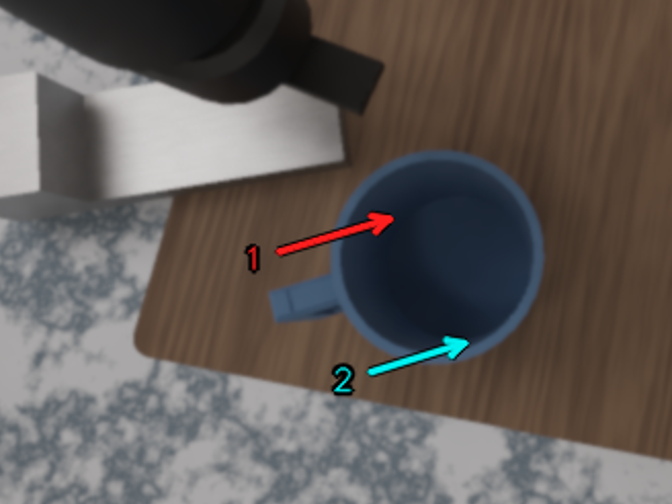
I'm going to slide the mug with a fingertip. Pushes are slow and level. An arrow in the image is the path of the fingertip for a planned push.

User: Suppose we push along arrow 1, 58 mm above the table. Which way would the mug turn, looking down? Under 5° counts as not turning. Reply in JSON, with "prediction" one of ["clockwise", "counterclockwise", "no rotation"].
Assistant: {"prediction": "clockwise"}
